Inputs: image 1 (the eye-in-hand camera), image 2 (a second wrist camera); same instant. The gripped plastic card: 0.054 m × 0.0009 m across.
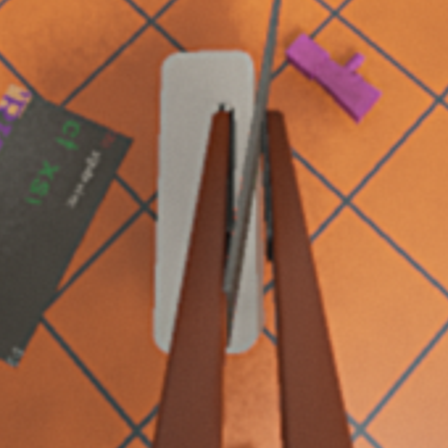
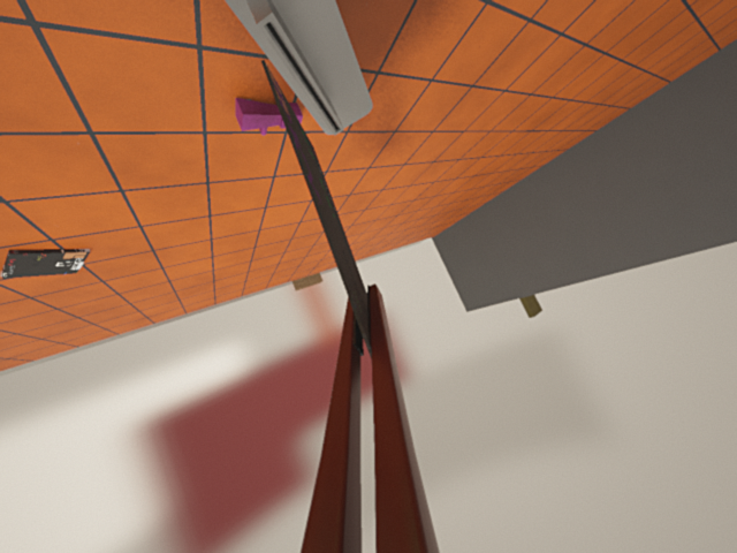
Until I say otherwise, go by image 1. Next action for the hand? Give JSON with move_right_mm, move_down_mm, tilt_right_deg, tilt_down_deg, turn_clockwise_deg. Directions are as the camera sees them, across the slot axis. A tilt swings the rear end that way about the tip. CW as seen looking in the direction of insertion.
{"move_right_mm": -7.9, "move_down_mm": -8.8, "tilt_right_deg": -6, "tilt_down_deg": 9, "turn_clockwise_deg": -10}

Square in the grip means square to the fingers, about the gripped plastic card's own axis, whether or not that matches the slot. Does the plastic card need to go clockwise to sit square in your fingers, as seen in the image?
No

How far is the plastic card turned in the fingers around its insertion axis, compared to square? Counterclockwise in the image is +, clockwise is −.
-10°
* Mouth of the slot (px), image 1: x=220, y=202
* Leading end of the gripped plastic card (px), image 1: x=246, y=232
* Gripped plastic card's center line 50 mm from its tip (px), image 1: x=253, y=165
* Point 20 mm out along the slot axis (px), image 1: x=211, y=192
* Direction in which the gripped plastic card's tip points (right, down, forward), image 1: [-0.04, 0.45, 0.89]
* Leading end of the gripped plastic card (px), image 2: x=294, y=115
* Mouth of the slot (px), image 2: x=312, y=91
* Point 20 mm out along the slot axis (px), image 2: x=333, y=137
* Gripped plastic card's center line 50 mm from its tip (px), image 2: x=345, y=254
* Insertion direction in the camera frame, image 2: [-0.40, -0.91, 0.11]
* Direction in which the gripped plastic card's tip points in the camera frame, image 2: [-0.34, -0.94, -0.06]
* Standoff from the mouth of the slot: 11.9 mm
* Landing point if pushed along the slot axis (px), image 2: x=282, y=86
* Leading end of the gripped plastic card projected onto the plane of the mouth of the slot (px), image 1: x=249, y=235

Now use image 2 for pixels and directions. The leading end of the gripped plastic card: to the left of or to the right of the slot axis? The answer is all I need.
Left

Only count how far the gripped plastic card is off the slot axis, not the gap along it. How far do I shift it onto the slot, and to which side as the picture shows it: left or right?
9.2 mm to the right
